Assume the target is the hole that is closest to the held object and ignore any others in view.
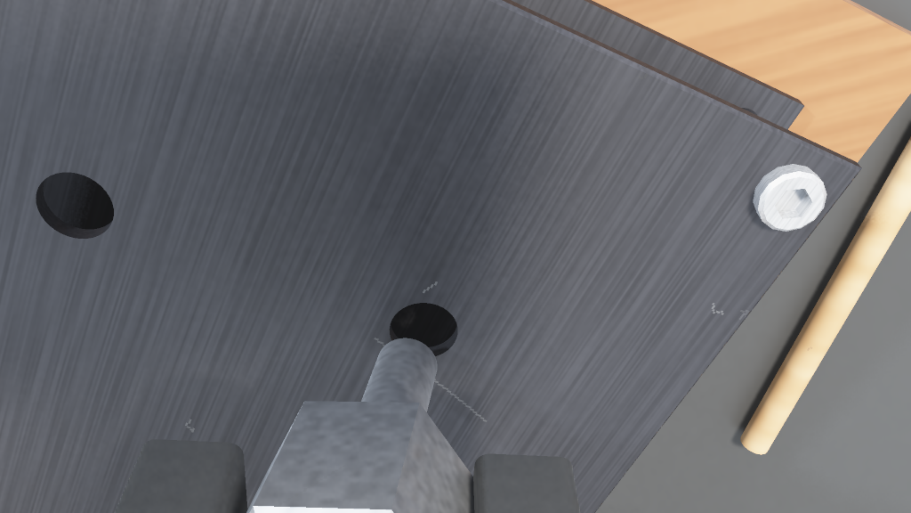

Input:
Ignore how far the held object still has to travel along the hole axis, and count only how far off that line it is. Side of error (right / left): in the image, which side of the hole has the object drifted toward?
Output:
Left

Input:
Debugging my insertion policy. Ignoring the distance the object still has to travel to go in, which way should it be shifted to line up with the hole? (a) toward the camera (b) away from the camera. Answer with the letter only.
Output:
a

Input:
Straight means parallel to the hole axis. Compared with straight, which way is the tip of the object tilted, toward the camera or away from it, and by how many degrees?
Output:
Away from the camera, 9°

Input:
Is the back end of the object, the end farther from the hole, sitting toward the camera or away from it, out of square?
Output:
Toward the camera

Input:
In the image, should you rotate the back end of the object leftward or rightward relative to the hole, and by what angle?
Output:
Rightward, 7°
